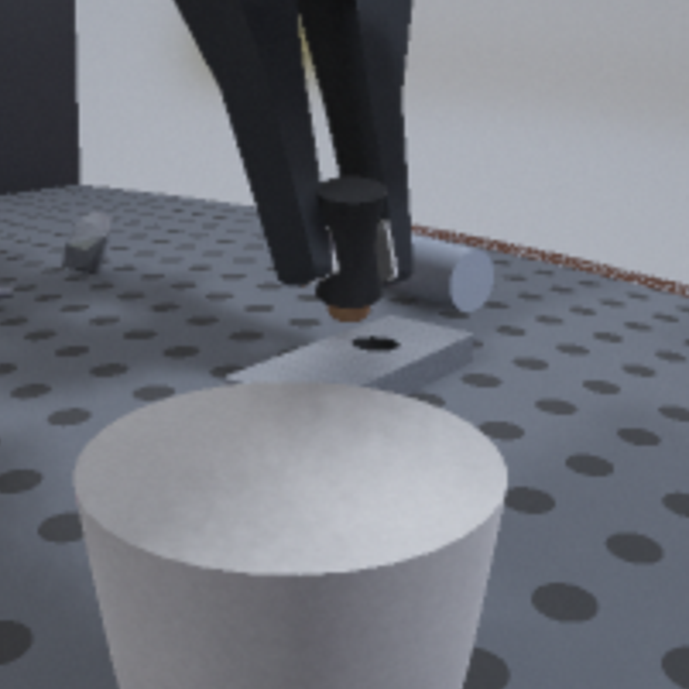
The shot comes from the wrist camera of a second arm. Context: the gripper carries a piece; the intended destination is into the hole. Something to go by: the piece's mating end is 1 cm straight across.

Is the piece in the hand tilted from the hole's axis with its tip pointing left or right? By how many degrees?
0°
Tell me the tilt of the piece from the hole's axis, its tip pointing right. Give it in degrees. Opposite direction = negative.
0
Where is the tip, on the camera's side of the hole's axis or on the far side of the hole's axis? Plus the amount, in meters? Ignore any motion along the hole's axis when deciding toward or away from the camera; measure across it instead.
Can't tell exactly from this view: somewhere between 0.0070 m to the far side and 0.0190 m to the far side. I'd look again from closer, or from another side.
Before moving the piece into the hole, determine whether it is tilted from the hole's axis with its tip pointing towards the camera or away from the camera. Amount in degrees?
Away, 16°
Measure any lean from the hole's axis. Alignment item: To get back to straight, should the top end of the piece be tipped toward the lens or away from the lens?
The top end should be tipped 16° away from the lens.
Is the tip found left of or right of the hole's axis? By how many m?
Left, 0.0066 m
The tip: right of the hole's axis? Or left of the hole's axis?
Left
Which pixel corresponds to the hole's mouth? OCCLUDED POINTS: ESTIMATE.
[375, 343]
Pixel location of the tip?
[348, 312]
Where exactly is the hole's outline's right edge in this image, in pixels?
[400, 344]
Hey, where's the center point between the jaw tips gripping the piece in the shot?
[349, 282]
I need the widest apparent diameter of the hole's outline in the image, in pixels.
49 px
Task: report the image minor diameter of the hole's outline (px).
14 px
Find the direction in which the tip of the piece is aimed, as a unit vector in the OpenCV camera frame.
[0.01, 0.74, 0.67]
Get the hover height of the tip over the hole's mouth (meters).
0.0047 m
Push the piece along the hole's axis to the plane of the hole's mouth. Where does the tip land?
[348, 331]
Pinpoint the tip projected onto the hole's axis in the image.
[376, 324]
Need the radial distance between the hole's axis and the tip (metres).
0.0117 m
